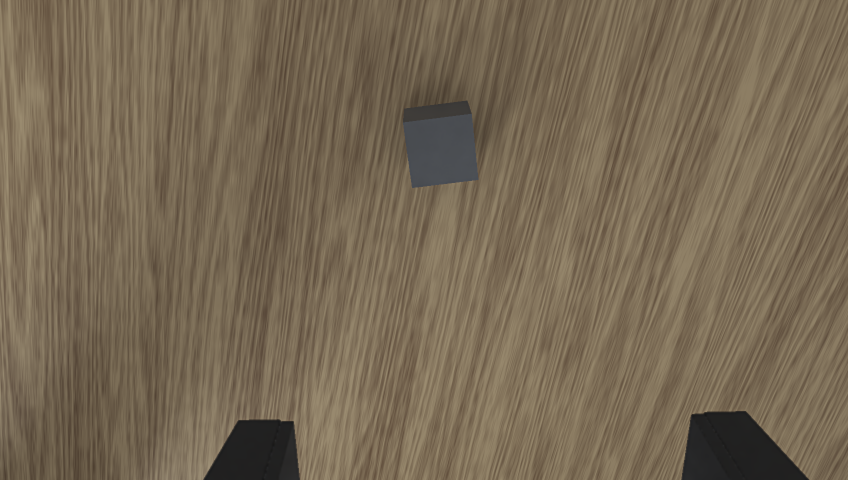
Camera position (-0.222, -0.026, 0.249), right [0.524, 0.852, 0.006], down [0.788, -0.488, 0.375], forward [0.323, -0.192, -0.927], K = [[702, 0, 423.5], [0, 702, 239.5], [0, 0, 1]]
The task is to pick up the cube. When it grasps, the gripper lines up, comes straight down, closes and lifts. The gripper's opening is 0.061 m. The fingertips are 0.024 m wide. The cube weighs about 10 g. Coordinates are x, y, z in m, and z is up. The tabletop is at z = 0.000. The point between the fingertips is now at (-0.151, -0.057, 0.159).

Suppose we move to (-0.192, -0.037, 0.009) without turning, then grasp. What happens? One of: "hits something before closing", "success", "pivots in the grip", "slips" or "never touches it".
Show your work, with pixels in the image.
Open fingertips: (346, 59) and (529, 55)
Their height above the table: 0.009 m
Way in: clear.
Between the pads: nothing. They close 0.005 m to the side of it.
Answer: never touches it
